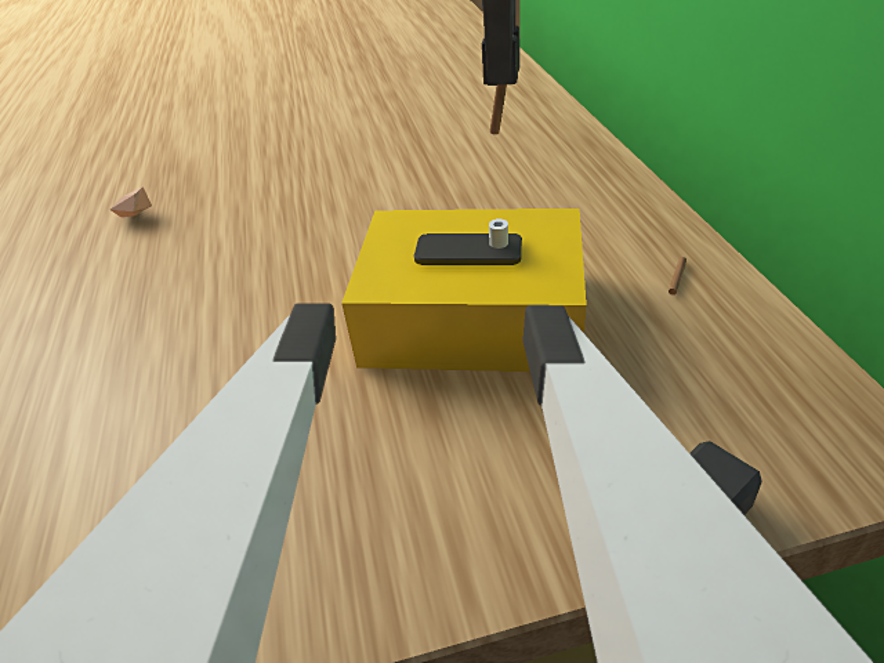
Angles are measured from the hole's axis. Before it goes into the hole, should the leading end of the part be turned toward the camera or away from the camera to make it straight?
toward
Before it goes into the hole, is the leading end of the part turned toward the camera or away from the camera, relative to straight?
away
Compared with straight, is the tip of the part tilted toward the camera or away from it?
The tip is tilted 5° away from the camera.
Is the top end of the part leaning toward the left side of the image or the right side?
Right side
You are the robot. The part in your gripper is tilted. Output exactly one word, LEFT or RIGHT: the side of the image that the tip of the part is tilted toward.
LEFT
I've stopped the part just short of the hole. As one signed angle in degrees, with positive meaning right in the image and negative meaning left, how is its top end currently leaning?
10°
